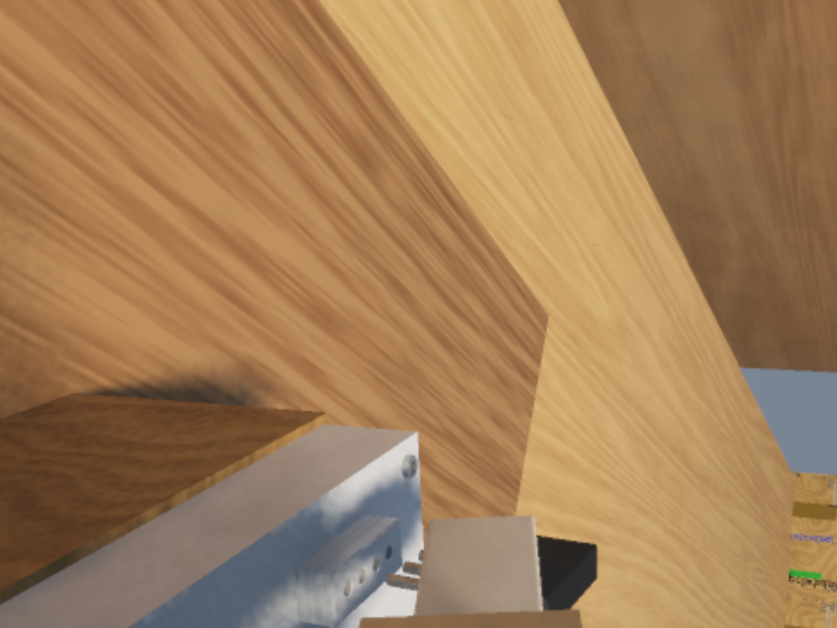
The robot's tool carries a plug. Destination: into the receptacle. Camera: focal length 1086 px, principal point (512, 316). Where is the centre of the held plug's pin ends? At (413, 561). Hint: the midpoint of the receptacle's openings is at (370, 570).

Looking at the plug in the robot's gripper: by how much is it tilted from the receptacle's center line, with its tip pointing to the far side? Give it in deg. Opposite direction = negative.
4
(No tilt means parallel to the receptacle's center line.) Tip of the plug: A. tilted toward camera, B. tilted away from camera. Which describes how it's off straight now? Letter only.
B
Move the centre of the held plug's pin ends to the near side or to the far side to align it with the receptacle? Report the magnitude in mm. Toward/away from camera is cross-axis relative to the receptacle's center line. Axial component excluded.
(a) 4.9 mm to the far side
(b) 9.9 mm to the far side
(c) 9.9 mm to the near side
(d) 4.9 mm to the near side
a
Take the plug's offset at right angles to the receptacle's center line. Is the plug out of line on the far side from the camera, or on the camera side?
On the camera side, 4.9 mm.
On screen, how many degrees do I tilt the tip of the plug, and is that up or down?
2°, down
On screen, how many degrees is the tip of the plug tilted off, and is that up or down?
2°, up
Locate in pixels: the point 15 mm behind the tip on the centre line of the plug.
(494, 574)
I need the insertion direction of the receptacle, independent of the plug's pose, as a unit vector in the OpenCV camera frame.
[-0.94, -0.04, 0.35]
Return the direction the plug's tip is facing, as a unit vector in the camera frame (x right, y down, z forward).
[-0.90, -0.05, 0.42]
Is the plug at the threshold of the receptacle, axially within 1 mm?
No
